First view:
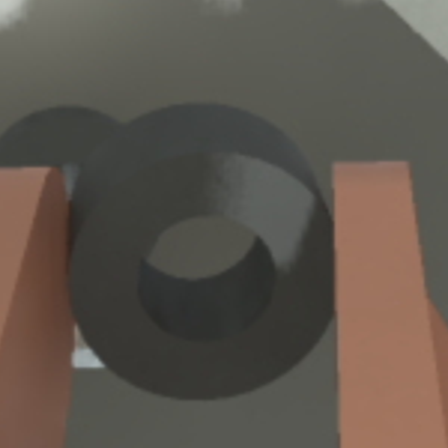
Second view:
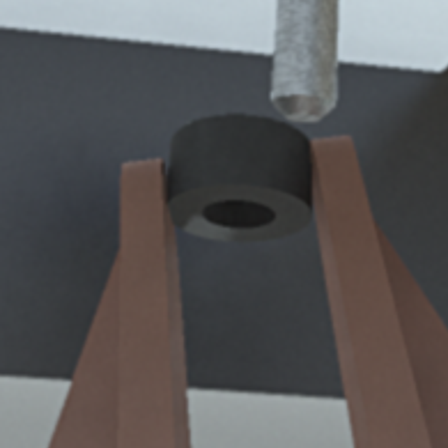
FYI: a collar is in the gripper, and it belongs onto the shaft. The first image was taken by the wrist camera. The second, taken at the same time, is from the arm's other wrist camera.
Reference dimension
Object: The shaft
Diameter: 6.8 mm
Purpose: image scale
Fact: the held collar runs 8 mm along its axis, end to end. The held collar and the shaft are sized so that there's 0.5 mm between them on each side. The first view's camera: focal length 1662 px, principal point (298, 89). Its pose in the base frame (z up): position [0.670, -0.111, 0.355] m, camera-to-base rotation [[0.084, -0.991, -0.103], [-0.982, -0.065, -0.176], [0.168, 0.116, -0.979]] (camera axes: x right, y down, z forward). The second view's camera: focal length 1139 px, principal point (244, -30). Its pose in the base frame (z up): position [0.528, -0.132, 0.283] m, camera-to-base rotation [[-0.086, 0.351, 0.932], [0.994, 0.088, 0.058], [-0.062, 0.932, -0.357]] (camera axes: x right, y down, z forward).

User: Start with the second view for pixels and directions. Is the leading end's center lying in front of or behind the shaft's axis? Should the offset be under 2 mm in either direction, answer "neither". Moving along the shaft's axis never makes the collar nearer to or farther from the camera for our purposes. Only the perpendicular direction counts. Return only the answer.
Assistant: behind
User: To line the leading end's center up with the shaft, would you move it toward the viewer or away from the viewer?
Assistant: toward
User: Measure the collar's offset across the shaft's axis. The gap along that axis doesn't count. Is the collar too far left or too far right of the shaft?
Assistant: left
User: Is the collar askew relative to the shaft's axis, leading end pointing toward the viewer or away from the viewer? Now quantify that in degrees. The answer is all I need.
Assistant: away, 13.3°
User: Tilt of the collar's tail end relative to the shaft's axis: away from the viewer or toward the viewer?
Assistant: toward
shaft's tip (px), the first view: (90, 321)
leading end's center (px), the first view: (195, 220)
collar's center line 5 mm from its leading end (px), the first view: (202, 256)
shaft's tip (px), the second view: (302, 117)
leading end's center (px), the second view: (241, 145)
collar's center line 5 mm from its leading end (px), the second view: (239, 188)
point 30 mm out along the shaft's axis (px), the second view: (289, 427)
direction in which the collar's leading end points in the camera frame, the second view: [0.03, -0.83, 0.56]
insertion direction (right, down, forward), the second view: [0.06, -0.93, 0.36]
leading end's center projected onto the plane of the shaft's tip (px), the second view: (242, 128)
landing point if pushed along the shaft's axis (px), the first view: (192, 214)
